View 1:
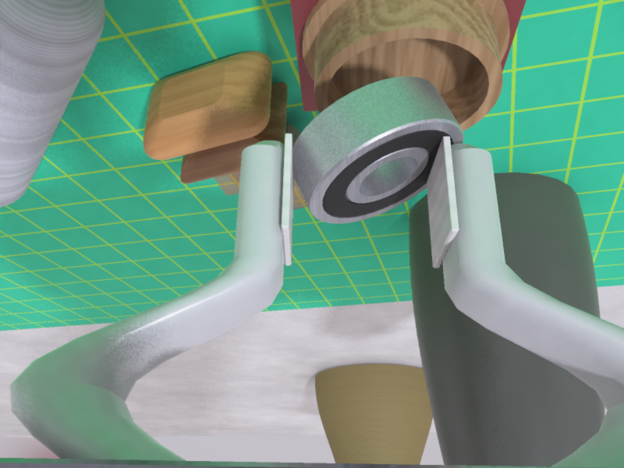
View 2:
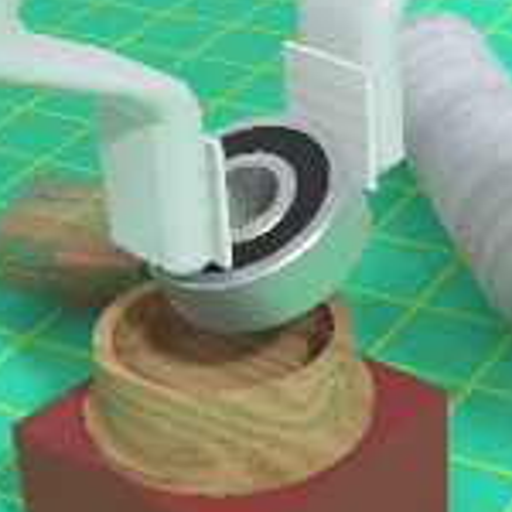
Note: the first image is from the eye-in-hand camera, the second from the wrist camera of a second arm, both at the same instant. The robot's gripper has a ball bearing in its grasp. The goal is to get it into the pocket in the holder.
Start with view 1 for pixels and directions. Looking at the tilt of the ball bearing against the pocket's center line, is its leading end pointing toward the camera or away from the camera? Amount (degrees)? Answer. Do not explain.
toward, 4°
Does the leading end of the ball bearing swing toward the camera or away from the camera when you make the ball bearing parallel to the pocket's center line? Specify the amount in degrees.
away, 4°
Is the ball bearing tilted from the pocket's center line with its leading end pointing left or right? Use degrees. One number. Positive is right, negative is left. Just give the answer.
-24
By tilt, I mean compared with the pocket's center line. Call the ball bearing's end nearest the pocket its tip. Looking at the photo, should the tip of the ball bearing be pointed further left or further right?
It should be pointed further right.
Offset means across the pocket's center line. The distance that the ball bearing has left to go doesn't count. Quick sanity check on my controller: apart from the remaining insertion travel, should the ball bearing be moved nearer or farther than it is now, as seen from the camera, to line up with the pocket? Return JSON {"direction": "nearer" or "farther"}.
{"direction": "farther"}
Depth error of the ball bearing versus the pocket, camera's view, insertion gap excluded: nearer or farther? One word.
nearer
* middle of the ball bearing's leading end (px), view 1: [364, 135]
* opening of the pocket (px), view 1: [406, 95]
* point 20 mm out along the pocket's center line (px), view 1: [414, 211]
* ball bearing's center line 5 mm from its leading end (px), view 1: [379, 162]
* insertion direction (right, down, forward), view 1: [0.02, -0.90, 0.43]
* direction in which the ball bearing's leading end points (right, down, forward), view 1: [-0.40, -0.83, 0.38]
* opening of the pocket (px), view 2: [222, 328]
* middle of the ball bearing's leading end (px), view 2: [264, 243]
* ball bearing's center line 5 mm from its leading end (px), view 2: [247, 213]
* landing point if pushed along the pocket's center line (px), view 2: [269, 305]
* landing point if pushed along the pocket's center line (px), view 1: [363, 92]
